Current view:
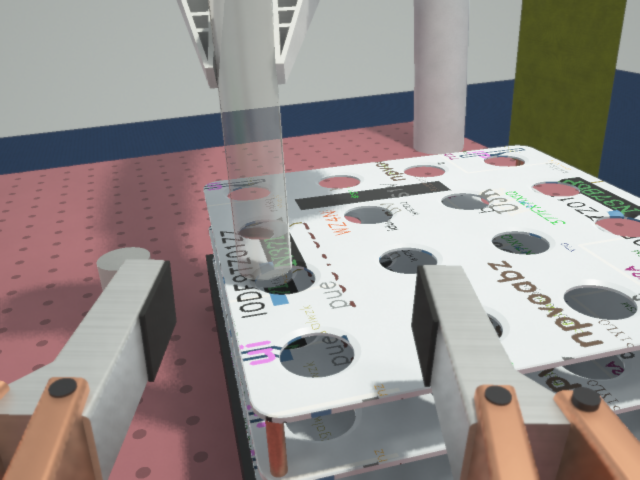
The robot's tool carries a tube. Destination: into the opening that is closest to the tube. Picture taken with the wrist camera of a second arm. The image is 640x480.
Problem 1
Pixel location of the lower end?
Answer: (265, 270)
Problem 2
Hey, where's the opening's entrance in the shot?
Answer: (285, 276)
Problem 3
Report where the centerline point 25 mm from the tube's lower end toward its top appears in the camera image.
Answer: (259, 205)
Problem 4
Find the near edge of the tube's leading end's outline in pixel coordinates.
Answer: (265, 280)
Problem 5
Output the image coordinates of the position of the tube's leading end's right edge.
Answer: (289, 268)
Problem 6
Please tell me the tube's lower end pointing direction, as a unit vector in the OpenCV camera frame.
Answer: [0.05, 0.93, 0.35]
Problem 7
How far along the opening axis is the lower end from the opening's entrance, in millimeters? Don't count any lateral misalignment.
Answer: 2.6 mm
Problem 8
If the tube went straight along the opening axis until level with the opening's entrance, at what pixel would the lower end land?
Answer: (266, 276)
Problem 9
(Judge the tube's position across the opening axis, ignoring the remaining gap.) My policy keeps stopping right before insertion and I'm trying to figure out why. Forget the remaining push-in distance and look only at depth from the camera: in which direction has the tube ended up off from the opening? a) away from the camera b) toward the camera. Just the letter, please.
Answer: a
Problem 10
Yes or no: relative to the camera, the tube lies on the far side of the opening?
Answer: Yes
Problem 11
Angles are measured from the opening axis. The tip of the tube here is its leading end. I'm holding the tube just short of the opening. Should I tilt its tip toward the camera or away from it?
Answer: Away from the camera.
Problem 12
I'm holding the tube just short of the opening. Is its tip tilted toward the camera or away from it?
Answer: Toward the camera.
